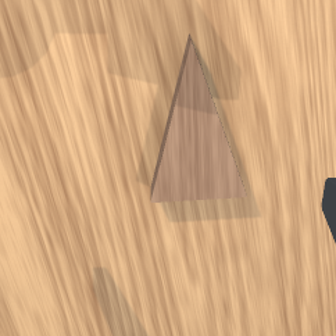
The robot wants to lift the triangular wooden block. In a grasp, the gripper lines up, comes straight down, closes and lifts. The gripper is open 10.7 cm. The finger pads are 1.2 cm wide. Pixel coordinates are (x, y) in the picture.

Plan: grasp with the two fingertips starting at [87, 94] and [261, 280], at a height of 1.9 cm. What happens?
The fingers miss it, and close on air.
